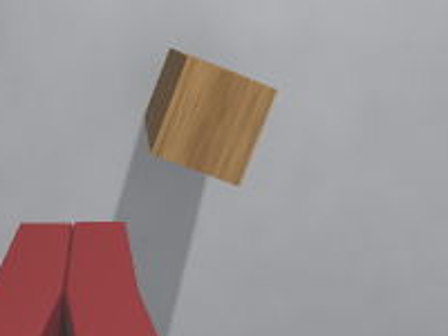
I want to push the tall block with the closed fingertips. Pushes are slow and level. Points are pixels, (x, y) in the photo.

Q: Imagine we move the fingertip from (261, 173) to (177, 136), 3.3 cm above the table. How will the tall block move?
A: It slides, and turns clockwise by about 55° (seen from above).
